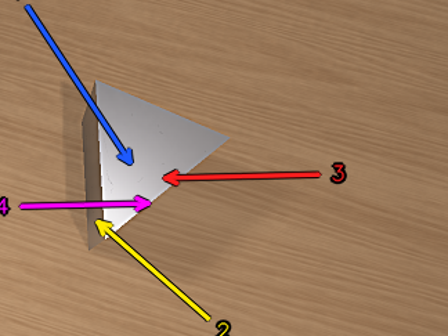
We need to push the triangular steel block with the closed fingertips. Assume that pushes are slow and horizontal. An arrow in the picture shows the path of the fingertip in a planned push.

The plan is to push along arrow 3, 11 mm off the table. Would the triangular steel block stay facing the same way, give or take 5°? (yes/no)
no
